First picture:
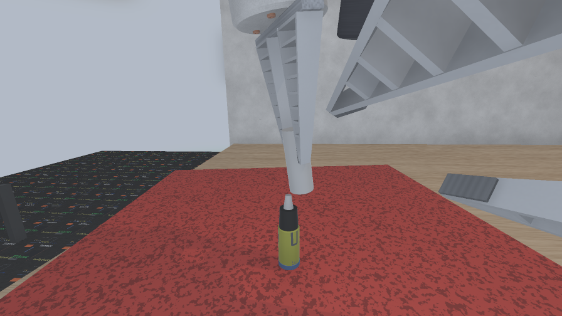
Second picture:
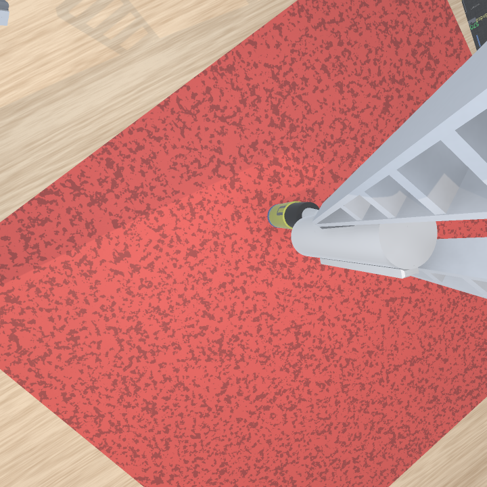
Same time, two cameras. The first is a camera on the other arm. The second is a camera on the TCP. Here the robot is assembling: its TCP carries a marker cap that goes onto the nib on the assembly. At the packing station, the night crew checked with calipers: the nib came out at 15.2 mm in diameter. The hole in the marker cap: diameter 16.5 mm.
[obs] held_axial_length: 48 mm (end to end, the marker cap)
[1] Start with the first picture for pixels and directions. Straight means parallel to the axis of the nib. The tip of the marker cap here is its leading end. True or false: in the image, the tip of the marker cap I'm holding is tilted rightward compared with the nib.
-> True
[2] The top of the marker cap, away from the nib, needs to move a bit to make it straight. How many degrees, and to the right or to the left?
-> 6.8° to the right
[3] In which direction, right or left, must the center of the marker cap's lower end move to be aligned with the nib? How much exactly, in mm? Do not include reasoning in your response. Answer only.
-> left, 10.3 mm
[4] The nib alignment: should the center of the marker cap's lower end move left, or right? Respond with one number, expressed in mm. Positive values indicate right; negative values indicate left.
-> -10.3
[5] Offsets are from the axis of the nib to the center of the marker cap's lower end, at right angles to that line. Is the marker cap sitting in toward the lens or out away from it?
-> out
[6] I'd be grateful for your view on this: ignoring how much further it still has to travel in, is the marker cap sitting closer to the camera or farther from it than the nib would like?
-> farther
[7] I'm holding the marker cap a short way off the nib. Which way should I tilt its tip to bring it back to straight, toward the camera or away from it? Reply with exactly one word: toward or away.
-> toward
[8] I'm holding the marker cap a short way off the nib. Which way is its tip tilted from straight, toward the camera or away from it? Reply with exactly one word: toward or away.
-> away
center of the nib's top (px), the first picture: [288, 195]
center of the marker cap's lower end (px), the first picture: [301, 189]
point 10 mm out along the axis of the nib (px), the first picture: [288, 182]
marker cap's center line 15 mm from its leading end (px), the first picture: [299, 171]
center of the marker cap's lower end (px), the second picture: [309, 236]
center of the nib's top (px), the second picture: [318, 214]
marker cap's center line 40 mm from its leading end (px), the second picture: [382, 233]
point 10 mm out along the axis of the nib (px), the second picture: [330, 214]
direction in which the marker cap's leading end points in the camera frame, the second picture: [-0.23, -0.01, 0.97]
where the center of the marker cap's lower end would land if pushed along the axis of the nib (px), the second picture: [306, 235]
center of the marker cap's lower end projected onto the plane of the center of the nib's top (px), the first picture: [301, 192]
